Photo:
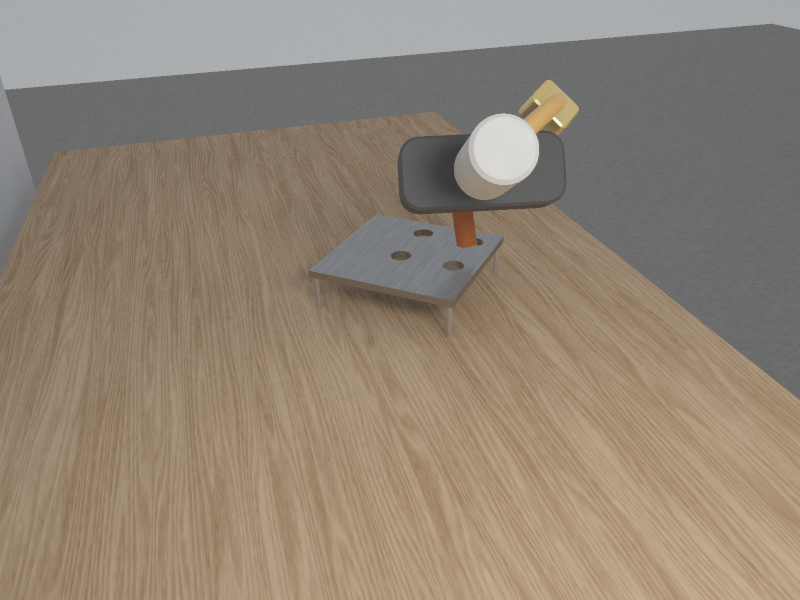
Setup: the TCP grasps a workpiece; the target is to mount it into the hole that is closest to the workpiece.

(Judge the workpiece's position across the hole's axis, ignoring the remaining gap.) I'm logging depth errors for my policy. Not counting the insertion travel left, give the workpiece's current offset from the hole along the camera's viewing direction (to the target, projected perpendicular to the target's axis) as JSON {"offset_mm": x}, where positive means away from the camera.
{"offset_mm": 8.9}
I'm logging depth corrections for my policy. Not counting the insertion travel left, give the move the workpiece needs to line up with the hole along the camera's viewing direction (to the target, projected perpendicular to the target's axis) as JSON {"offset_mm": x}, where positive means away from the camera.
{"offset_mm": -8.9}
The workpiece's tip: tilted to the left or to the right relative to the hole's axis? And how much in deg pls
8° right
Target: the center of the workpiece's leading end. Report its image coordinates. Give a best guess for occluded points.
(466, 243)
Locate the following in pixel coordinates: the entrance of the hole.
(453, 265)
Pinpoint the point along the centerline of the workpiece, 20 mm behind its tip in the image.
(464, 224)
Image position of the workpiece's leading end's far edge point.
(466, 239)
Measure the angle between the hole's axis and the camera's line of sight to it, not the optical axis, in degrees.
62
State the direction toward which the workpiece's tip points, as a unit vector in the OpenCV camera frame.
[0.17, 0.87, 0.46]
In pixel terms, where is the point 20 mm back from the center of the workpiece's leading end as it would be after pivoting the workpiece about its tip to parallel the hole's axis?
(467, 224)
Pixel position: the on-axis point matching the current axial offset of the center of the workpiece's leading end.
(453, 247)
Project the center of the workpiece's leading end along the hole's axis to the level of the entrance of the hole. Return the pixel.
(466, 261)
